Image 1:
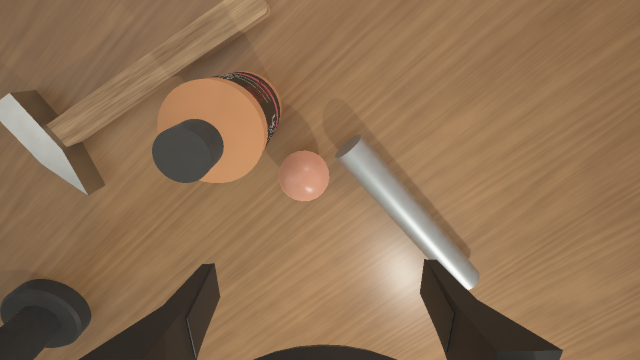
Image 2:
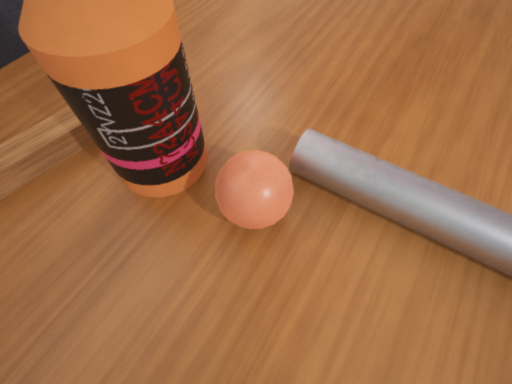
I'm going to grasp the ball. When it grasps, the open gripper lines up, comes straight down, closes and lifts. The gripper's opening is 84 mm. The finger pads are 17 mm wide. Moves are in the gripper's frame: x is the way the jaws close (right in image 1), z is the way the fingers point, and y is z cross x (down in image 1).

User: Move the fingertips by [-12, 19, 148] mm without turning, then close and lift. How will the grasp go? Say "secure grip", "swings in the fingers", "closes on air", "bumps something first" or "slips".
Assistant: slips

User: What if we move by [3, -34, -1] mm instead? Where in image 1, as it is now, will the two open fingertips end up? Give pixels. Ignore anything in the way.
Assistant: [213, 207] and [441, 203]

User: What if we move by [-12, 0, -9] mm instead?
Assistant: [179, 297] and [399, 292]

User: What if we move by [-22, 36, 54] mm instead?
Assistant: [215, 269] and [351, 266]

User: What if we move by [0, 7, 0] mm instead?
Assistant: [219, 293] and [420, 289]

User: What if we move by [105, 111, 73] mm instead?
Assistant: [403, 330] and [512, 328]

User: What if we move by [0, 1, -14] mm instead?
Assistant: [207, 308] and [433, 303]
